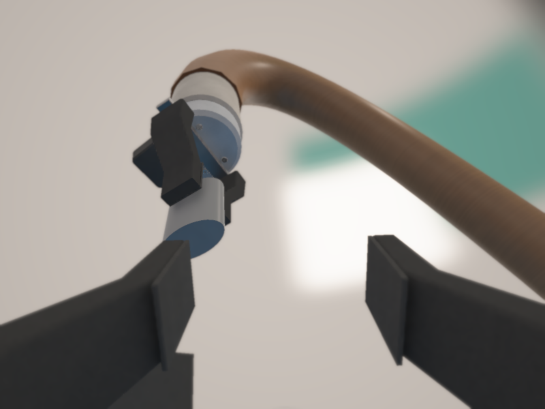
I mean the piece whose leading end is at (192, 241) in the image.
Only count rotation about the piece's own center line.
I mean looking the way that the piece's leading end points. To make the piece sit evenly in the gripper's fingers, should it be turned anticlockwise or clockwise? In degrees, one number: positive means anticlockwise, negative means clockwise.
+1
